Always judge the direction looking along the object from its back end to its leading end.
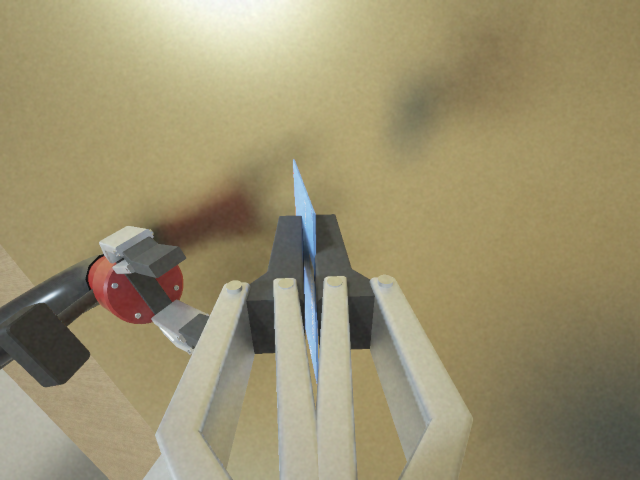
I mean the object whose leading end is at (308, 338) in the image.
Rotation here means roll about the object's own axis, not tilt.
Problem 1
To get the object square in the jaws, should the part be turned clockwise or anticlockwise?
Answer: Clockwise
